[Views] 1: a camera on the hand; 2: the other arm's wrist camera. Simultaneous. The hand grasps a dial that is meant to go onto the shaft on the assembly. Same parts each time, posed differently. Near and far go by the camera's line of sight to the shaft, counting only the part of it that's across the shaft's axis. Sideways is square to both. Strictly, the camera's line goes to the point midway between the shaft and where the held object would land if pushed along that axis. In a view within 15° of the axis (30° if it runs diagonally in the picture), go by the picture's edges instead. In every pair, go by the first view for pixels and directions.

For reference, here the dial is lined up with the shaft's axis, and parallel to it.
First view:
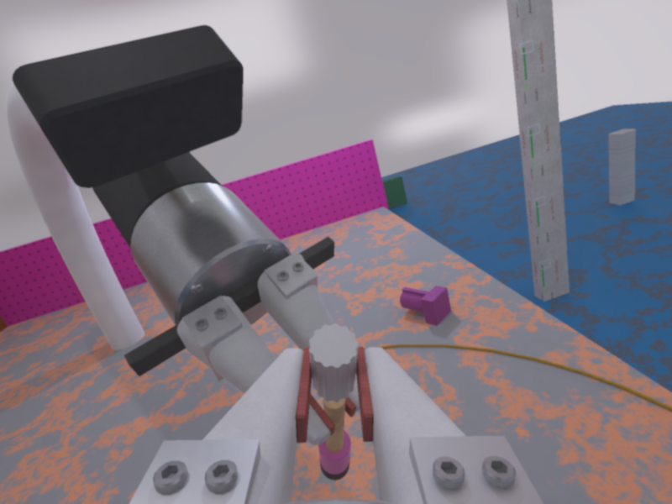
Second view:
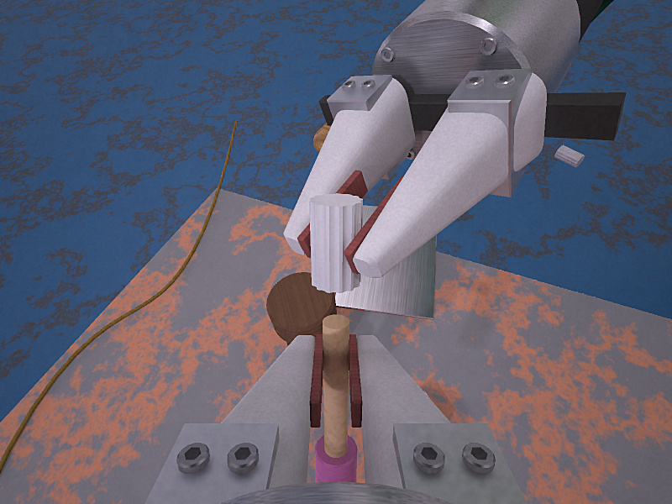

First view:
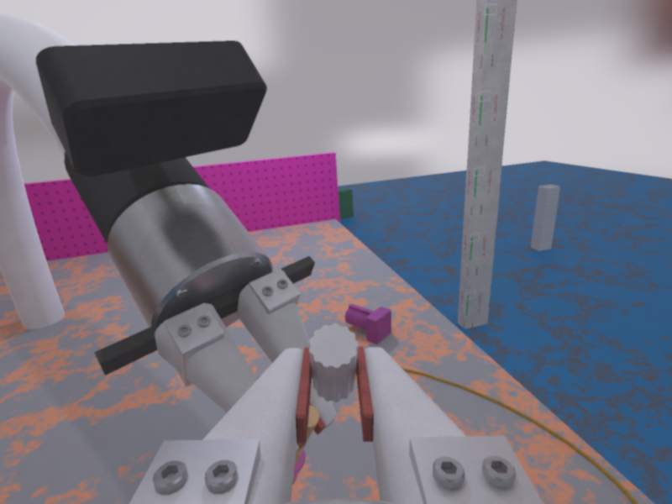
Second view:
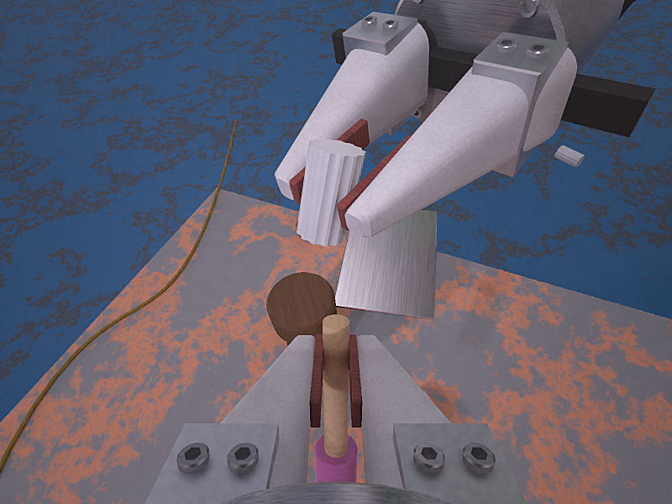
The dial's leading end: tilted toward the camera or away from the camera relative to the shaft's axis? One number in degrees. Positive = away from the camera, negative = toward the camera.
5.8
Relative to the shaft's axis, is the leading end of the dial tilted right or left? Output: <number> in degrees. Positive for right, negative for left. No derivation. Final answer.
11.4
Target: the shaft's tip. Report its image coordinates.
[308, 415]
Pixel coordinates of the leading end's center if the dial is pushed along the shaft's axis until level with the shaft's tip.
[318, 412]

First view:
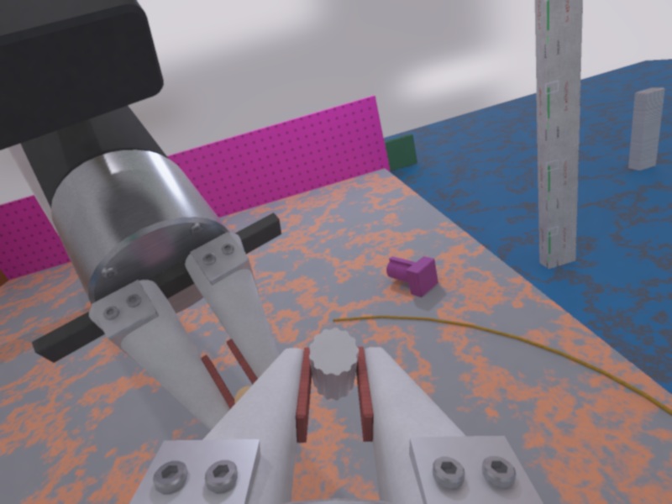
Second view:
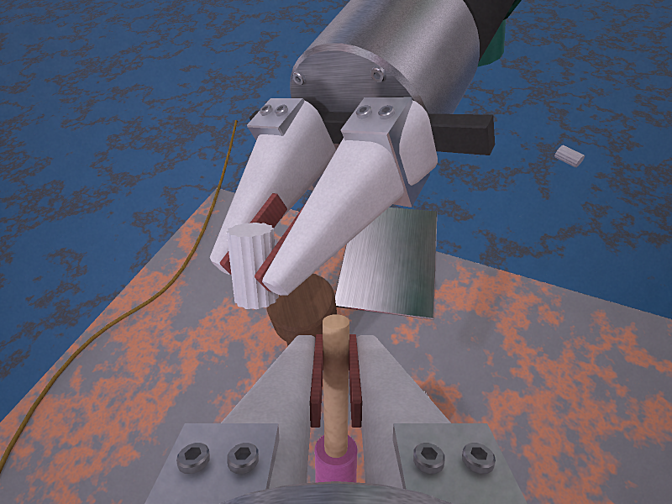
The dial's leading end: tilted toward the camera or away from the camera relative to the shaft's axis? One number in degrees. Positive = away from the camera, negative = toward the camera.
0.2
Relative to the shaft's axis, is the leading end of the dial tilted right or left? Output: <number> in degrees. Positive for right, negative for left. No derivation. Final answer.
-0.3
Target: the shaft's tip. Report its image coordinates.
[247, 398]
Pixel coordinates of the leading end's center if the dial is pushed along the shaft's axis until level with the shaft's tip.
[333, 379]

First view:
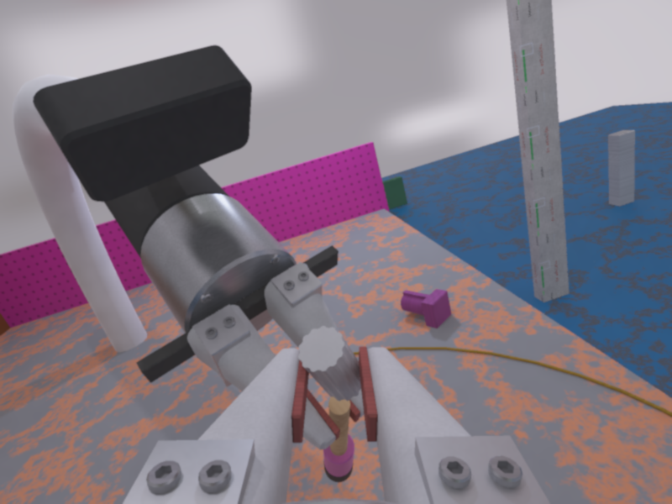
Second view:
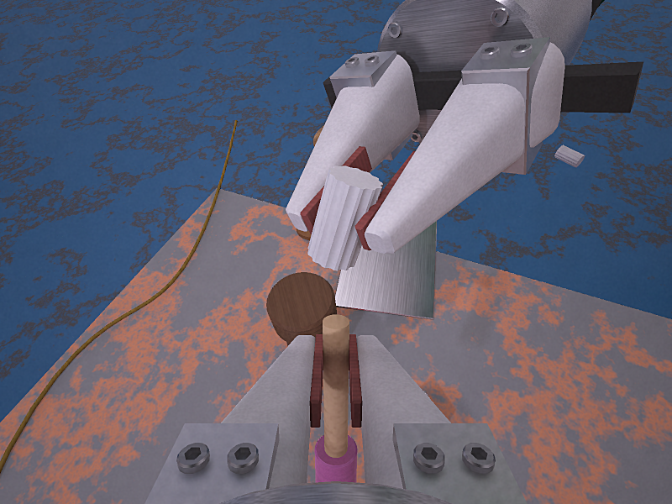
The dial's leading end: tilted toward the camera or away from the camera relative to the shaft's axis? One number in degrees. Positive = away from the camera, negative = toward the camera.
3.1
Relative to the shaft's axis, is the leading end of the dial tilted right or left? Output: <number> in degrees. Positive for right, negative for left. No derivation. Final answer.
17.4
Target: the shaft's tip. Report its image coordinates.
[339, 403]
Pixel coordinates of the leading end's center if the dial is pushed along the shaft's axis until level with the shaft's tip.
[343, 404]

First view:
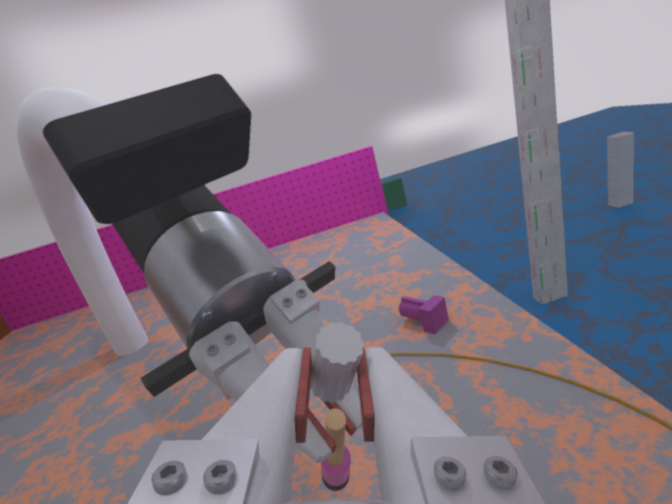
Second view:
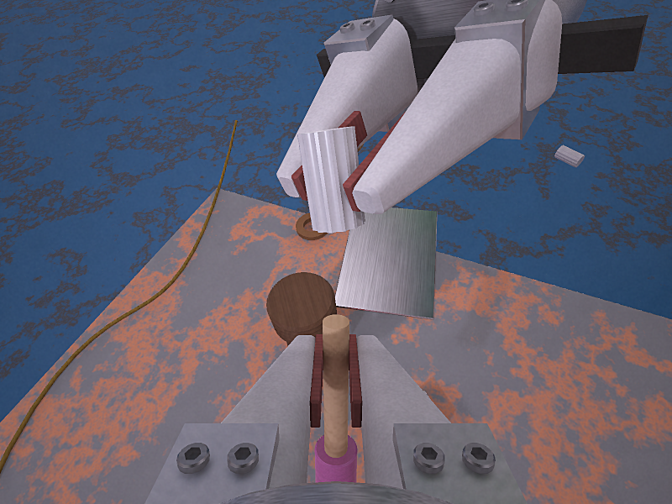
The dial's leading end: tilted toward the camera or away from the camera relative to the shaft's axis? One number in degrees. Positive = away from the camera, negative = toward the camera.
-2.7
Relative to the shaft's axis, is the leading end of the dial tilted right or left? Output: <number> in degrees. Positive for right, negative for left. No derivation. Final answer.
-7.7
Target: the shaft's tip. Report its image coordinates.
[335, 419]
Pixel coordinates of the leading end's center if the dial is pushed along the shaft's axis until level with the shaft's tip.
[330, 416]

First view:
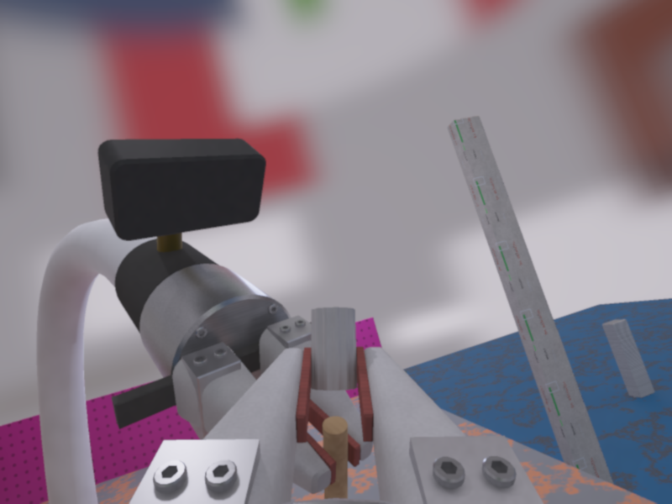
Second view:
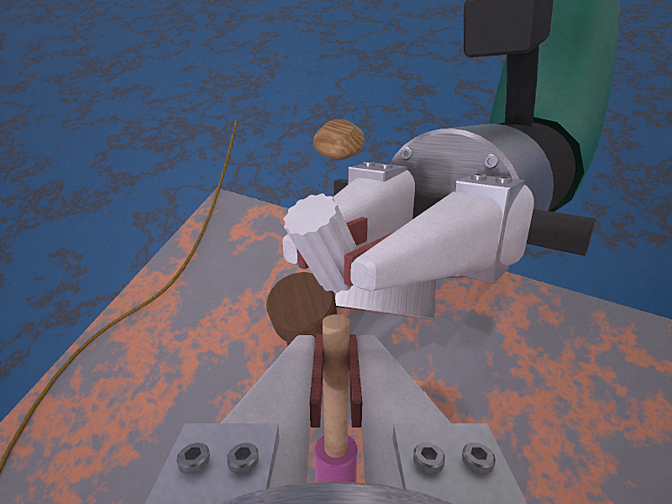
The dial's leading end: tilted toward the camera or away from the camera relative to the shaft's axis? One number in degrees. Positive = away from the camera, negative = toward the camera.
-31.6
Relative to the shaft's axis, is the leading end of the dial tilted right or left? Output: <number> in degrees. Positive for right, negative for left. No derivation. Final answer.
0.1
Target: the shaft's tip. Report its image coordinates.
[335, 424]
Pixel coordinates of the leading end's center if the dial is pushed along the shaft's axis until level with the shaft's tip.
[334, 429]
